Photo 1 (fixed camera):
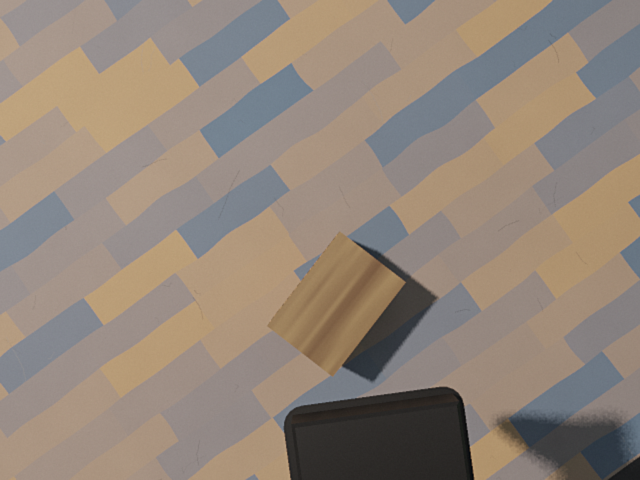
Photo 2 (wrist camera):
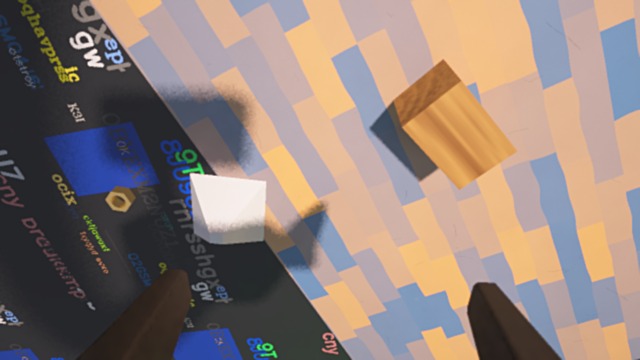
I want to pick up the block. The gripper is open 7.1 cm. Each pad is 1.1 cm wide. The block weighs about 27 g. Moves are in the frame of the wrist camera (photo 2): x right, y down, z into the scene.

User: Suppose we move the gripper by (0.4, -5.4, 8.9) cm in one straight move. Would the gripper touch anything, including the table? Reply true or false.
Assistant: true

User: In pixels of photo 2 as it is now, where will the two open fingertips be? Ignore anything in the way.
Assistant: (259, 123) and (409, 127)

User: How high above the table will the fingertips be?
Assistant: 2.0 cm
